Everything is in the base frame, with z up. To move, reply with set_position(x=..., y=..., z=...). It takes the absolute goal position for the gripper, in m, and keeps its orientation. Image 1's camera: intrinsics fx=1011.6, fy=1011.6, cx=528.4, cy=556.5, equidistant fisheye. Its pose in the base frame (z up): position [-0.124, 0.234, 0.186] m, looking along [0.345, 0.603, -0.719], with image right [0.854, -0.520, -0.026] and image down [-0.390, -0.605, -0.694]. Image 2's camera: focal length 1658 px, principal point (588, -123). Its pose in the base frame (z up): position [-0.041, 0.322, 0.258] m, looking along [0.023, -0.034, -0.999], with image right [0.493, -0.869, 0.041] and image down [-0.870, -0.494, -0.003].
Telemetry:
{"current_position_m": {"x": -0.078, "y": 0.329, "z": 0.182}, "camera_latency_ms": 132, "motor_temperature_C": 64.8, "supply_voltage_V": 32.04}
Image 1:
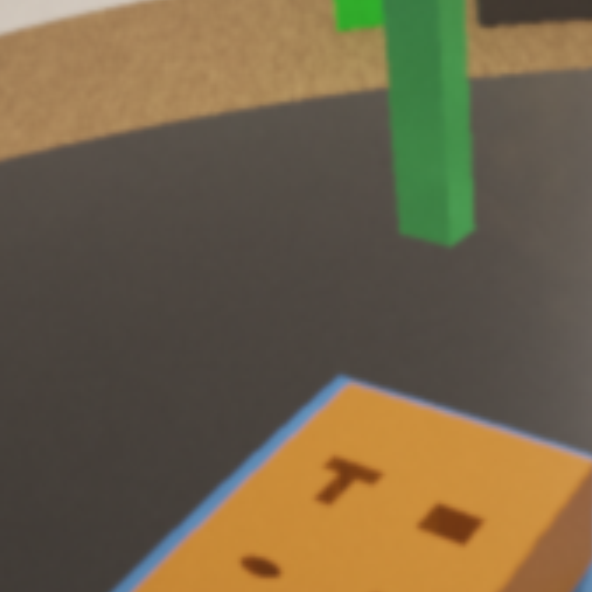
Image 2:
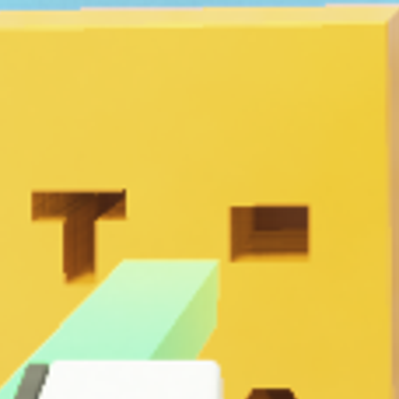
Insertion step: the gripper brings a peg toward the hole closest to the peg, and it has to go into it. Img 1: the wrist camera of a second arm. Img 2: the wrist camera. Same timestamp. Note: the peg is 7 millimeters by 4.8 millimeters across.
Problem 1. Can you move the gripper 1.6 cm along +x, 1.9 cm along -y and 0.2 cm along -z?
set_position(x=-0.062, y=0.310, z=0.180)
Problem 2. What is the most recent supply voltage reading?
32.04 V
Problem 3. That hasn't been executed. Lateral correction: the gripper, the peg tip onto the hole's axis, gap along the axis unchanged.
set_position(x=-0.082, y=0.326, z=0.182)
